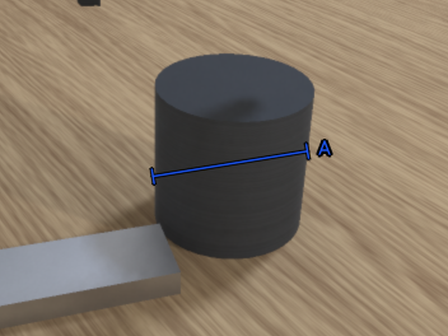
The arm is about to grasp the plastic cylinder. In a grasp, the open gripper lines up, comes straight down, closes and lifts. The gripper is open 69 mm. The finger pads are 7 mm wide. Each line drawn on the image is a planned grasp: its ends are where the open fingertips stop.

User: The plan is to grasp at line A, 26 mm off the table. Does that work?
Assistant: Yes
